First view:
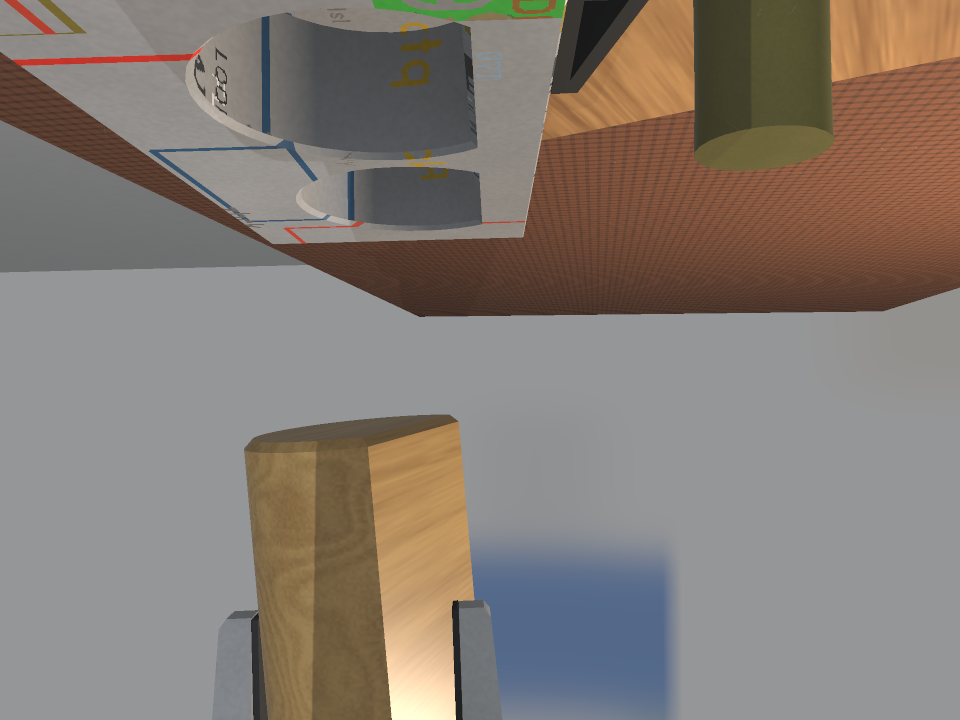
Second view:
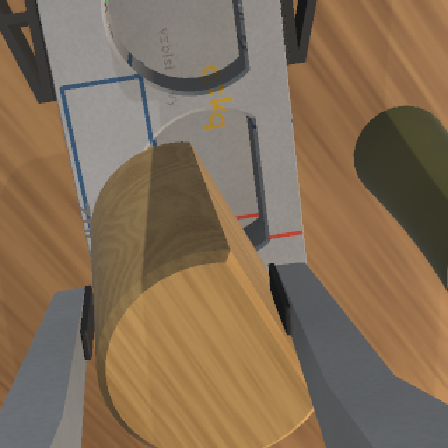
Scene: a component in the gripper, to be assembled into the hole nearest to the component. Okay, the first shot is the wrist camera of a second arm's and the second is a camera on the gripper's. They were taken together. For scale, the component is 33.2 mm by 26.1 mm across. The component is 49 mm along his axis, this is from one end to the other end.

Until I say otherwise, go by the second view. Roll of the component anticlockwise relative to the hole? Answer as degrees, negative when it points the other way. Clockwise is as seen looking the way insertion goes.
22

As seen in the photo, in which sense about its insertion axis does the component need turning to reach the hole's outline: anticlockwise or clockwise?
clockwise

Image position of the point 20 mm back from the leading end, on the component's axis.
(194, 274)

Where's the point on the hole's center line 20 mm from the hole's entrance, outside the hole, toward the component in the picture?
(221, 217)

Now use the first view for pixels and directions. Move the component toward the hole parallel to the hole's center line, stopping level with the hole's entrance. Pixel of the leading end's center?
(358, 198)

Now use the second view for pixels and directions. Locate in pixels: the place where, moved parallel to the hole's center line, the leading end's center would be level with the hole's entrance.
(177, 176)

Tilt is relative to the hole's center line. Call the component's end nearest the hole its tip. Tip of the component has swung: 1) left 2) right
1

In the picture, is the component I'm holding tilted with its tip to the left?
Yes

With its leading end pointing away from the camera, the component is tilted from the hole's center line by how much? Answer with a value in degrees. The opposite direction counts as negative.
-4

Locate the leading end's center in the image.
(182, 228)

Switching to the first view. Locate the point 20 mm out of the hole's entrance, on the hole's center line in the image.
(415, 332)

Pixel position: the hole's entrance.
(413, 203)

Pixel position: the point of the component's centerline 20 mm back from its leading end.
(373, 562)

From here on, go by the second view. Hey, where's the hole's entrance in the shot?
(215, 188)

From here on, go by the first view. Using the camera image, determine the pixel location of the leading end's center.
(361, 426)

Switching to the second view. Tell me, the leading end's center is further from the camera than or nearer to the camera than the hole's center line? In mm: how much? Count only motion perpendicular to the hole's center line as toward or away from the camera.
Nearer, 4.1 mm

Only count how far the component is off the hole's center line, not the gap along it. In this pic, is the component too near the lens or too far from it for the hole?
Too near

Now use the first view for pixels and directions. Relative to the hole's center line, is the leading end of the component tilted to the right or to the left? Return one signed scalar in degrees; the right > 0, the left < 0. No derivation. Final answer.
-4

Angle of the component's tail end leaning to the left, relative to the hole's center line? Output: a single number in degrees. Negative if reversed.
-4
